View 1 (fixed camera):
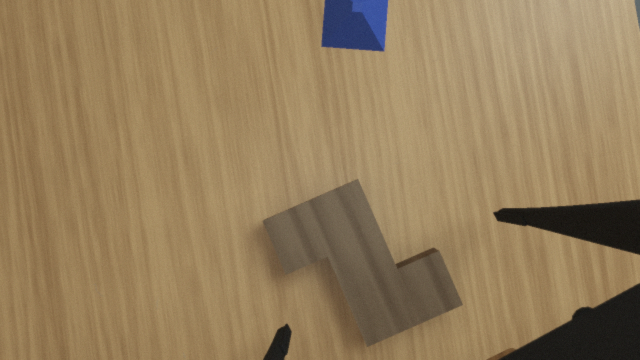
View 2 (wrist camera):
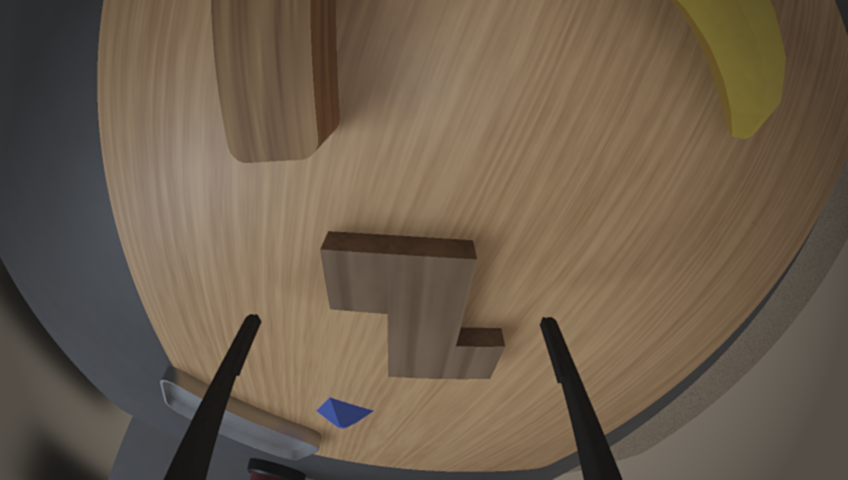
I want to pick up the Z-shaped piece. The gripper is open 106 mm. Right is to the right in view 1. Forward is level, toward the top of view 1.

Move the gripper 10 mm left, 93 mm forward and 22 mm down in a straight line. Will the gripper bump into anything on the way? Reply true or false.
true
